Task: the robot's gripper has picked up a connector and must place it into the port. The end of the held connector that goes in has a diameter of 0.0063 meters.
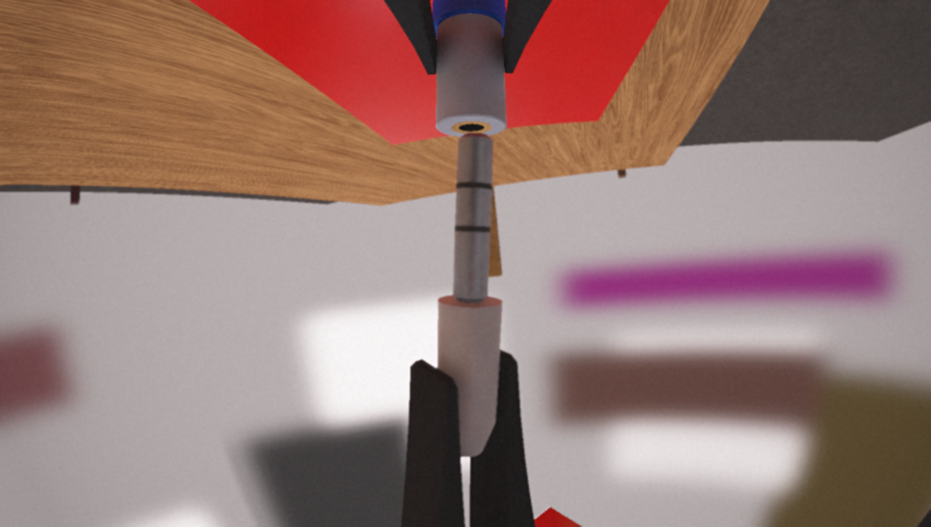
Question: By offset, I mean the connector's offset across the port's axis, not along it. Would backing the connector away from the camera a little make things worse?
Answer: No
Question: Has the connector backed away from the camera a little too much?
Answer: No
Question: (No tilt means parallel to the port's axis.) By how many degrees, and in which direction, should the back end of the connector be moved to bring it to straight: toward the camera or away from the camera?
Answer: 2°, toward the camera
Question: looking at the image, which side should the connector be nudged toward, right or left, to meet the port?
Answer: left
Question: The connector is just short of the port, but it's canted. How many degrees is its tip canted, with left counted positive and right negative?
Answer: -3°
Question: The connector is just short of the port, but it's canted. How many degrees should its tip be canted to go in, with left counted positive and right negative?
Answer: +3°
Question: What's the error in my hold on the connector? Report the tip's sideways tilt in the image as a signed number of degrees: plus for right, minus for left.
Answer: 3°
